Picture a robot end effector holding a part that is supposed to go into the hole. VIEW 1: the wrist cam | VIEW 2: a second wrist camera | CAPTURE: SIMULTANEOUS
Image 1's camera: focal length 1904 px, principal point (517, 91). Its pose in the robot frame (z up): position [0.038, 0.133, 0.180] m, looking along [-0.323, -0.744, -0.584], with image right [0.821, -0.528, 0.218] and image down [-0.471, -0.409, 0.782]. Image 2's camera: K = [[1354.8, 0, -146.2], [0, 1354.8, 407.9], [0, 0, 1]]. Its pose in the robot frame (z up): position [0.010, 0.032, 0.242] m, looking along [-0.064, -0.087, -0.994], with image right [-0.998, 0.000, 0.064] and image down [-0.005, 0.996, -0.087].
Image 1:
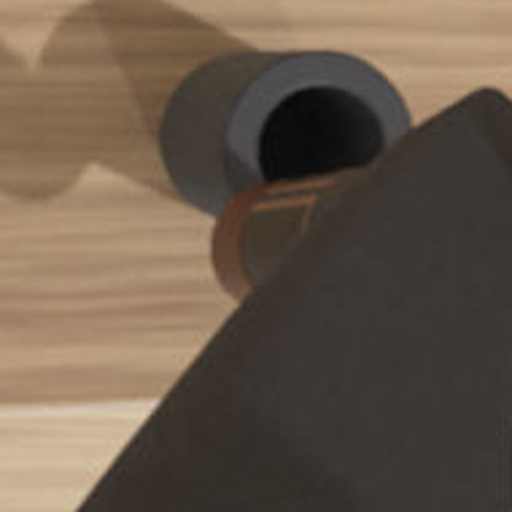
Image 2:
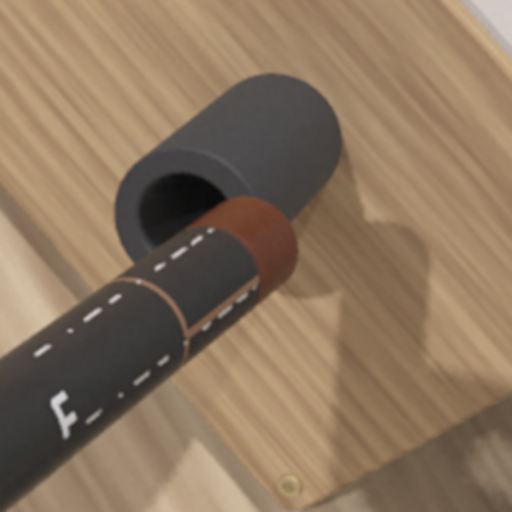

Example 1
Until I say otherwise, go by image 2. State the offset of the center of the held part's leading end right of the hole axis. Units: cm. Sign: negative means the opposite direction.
1.19

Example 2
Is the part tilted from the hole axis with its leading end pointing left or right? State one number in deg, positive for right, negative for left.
7

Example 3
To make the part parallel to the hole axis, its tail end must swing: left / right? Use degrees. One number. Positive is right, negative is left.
7
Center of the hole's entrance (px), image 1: (321, 149)
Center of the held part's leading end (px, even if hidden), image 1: (269, 248)
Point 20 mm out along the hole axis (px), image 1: (375, 157)
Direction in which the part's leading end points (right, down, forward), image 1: [-0.43, 0.09, 0.90]
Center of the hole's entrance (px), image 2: (184, 222)
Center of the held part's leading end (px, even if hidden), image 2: (253, 242)
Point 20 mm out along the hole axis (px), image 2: (126, 276)
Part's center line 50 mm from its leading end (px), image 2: (33, 409)
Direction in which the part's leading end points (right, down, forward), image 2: [0.65, -0.43, 0.63]
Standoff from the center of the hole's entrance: 0.74 cm
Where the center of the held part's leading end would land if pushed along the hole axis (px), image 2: (272, 222)
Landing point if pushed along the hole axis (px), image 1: (253, 242)

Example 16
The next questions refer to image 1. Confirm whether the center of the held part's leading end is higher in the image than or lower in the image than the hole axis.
Lower

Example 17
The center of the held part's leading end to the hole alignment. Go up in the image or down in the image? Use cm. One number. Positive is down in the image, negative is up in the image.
-0.96

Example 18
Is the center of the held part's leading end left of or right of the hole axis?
Left
